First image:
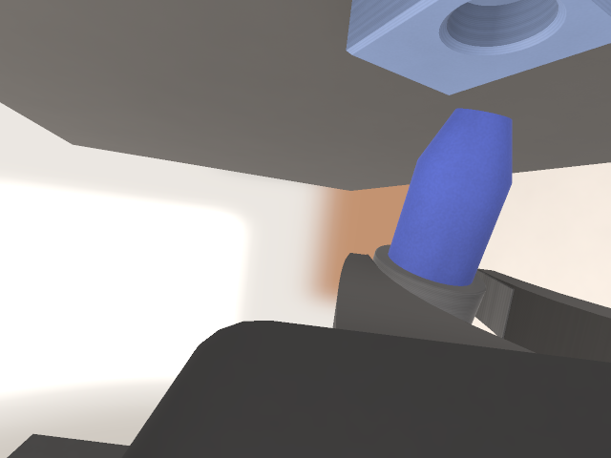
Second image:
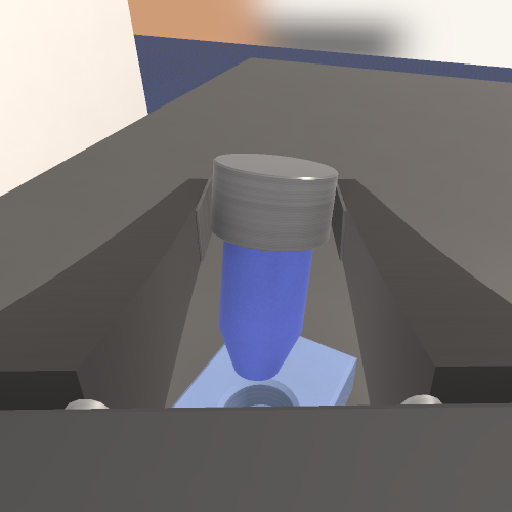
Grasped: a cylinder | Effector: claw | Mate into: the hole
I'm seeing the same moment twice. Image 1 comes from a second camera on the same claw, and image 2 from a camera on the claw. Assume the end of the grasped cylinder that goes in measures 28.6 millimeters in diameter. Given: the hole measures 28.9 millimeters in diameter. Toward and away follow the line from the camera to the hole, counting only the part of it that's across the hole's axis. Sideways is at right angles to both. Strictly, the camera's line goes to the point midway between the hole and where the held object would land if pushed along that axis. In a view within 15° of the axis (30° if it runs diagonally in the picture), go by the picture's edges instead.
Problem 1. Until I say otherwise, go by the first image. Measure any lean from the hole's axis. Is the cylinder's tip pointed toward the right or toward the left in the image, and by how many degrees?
Toward the right, 12°
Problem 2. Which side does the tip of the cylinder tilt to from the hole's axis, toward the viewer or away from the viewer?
Toward
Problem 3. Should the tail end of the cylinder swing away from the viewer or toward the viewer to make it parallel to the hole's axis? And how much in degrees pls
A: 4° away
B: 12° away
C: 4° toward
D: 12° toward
D
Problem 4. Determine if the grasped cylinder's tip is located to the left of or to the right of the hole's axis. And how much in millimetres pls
1.0 mm left
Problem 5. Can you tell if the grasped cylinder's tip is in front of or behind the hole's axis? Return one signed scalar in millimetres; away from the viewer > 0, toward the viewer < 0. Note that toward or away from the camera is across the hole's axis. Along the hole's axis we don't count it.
1.7
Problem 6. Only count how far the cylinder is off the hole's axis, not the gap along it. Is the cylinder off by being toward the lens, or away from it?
Away from the lens, 1.7 mm.
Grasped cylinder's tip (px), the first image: [482, 114]
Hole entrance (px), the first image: [497, 27]
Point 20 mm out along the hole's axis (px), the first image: [489, 95]
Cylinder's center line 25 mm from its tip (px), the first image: [454, 193]
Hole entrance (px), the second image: [258, 413]
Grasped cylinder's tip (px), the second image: [256, 366]
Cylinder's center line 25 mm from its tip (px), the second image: [262, 303]
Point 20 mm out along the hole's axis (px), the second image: [256, 380]
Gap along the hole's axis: 25.2 mm
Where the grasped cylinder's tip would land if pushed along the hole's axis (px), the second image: [258, 408]
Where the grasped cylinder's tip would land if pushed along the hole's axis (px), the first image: [493, 31]
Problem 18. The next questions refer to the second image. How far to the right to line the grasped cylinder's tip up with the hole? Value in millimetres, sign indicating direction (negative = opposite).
-0.4
